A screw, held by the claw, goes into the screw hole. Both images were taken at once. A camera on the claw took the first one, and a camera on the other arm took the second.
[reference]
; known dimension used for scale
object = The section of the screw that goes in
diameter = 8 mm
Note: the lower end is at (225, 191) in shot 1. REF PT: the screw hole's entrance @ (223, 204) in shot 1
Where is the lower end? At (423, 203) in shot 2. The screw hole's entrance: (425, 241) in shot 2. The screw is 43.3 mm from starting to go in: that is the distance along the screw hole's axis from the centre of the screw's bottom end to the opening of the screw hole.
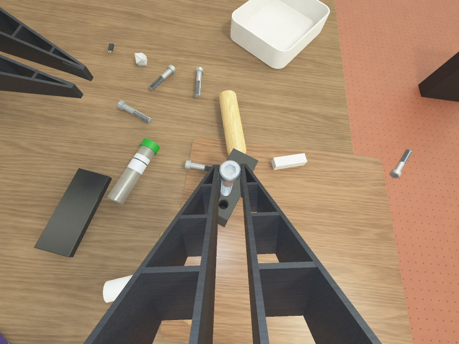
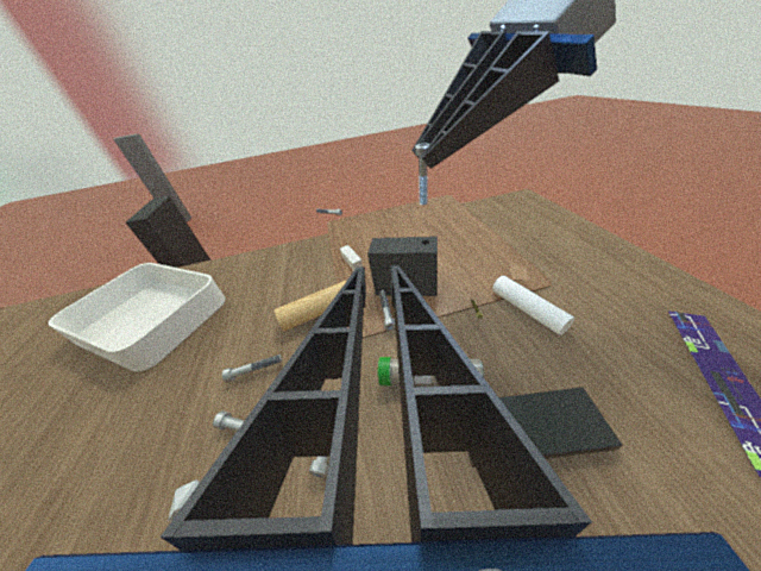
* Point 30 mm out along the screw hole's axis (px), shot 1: (224, 196)
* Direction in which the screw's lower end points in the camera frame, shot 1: [-0.09, 0.34, 0.94]
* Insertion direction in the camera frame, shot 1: [-0.09, 0.35, 0.93]
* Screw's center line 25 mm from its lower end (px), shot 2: (423, 176)
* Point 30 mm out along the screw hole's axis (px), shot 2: (425, 215)
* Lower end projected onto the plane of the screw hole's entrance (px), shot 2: (424, 242)
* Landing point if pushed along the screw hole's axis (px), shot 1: (223, 202)
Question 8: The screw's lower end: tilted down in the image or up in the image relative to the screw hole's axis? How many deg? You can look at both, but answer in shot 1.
Up, 1°
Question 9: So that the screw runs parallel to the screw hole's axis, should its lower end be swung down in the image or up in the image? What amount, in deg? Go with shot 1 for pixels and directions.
Down, 1°
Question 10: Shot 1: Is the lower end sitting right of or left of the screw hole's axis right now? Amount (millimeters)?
Left, 0.1 mm
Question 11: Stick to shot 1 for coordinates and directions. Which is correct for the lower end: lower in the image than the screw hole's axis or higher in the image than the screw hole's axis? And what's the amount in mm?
Higher, 1.4 mm
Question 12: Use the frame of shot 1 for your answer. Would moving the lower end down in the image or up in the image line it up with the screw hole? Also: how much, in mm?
Down, 1.4 mm
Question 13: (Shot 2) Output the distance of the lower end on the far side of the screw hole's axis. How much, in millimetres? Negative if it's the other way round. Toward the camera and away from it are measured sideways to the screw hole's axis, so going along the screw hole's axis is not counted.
-0.6
